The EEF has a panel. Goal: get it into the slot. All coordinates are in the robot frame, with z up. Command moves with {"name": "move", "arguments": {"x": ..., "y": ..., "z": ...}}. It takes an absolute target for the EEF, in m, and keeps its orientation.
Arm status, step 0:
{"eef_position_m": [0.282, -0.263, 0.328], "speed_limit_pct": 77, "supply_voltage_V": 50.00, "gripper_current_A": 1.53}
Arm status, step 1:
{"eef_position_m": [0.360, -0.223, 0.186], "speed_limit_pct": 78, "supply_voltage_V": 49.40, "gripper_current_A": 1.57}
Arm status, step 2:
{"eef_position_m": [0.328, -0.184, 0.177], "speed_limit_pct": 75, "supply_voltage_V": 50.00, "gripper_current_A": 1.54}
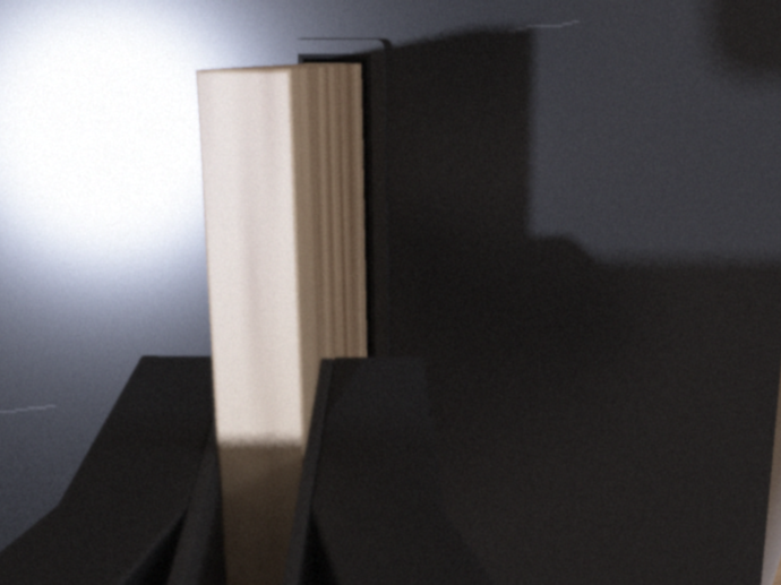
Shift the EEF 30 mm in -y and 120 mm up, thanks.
{"name": "move", "arguments": {"x": 0.328, "y": -0.214, "z": 0.297}}
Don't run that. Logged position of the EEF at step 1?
[0.360, -0.223, 0.186]
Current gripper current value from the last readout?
1.54 A
